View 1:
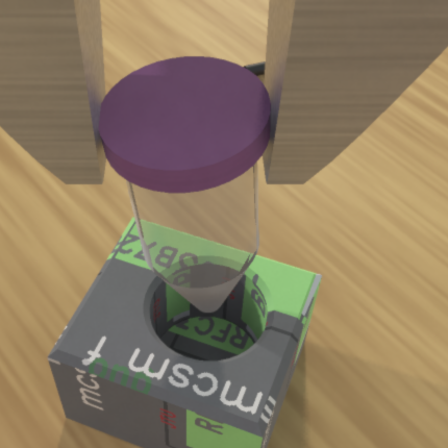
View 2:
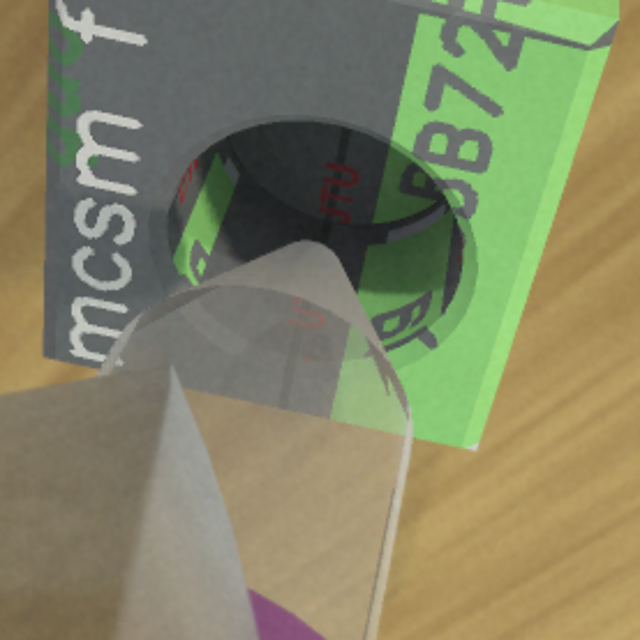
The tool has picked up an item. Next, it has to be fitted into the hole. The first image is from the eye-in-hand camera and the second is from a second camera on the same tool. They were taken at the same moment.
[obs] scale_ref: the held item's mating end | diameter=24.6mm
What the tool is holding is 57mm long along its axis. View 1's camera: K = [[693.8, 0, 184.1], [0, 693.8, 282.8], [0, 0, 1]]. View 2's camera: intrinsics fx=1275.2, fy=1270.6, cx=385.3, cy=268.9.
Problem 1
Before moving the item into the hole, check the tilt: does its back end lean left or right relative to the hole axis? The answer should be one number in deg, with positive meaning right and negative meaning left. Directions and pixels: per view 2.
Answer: -2
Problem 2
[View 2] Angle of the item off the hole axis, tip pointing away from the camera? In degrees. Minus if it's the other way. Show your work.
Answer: If it were straight, the item would be seen about 39° from end-on
It's seen about 34° from end-on
Its back end leans 39 - 34 = 5° closer to the camera, so its tip points farther from the camera
Final answer: 5
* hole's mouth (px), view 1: (208, 306)
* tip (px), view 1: (208, 301)
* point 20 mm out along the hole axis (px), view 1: (211, 252)
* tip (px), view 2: (309, 269)
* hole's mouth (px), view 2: (311, 258)
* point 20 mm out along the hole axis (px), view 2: (270, 407)
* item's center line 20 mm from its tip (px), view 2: (261, 402)
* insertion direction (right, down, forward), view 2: [0.12, -0.61, 0.78]
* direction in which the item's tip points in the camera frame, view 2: [0.14, -0.52, 0.84]
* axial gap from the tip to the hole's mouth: 1.8 mm
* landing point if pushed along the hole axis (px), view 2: (312, 257)
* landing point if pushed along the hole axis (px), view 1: (208, 306)
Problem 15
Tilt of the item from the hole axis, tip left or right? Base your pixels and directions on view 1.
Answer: right
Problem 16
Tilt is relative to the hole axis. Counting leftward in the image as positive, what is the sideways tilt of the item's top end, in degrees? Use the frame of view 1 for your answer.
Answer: 6°
